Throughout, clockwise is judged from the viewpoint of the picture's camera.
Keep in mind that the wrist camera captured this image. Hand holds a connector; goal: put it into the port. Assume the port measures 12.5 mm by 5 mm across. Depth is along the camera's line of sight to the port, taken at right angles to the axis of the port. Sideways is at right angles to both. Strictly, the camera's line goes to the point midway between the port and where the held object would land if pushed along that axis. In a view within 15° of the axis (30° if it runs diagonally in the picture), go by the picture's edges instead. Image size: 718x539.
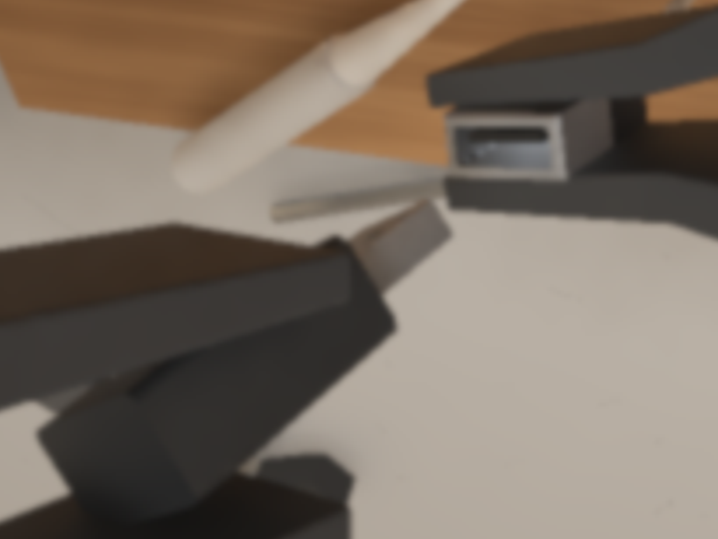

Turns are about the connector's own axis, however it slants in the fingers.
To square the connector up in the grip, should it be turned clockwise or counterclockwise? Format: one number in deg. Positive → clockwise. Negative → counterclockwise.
+24
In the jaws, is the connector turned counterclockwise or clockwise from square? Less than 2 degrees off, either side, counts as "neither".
Counterclockwise
